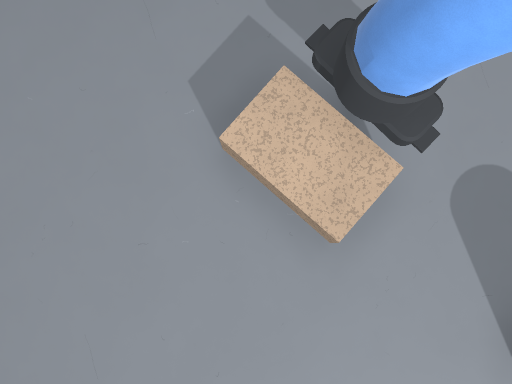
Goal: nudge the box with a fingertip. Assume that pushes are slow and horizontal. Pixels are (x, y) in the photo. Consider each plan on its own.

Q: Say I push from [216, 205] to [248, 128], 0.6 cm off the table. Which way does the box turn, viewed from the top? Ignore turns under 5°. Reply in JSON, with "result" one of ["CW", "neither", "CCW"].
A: {"result": "CW"}

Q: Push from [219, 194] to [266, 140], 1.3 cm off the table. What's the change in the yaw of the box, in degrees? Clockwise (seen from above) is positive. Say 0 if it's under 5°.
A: 21

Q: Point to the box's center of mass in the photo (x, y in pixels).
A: [308, 157]
